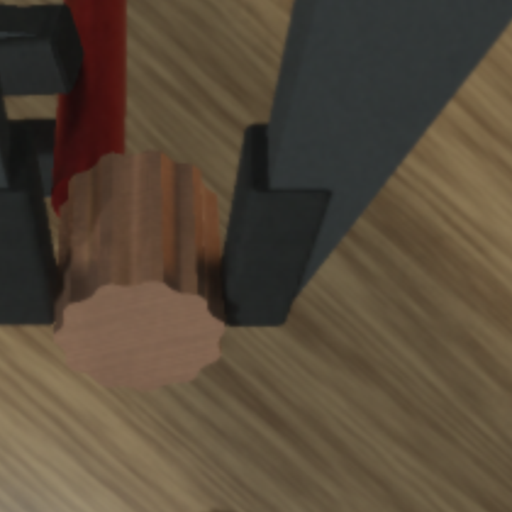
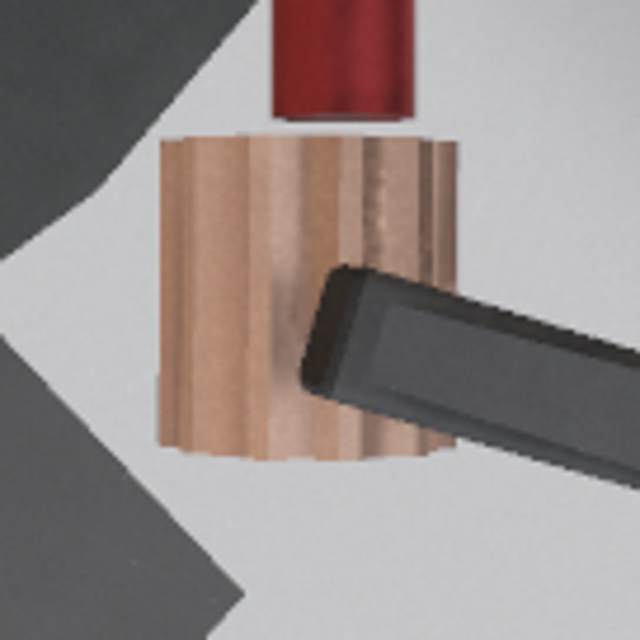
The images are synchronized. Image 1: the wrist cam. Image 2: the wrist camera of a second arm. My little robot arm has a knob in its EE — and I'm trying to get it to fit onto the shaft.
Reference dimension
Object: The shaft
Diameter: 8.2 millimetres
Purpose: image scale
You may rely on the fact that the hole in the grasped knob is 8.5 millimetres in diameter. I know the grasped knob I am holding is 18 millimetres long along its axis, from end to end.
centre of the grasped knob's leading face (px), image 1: x=139, y=213
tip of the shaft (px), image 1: x=88, y=202
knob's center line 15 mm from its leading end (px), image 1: x=139, y=319
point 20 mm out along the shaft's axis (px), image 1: x=83, y=344
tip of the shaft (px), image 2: x=343, y=118
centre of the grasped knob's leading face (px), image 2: x=310, y=142
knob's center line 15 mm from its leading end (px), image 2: x=308, y=396
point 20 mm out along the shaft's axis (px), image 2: x=342, y=474
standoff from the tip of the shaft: 1.1 mm
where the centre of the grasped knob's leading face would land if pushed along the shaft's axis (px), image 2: x=310, y=124
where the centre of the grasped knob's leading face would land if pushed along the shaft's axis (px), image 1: x=139, y=206

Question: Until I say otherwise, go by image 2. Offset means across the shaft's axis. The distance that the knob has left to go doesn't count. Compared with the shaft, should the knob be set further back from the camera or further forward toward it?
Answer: Further forward
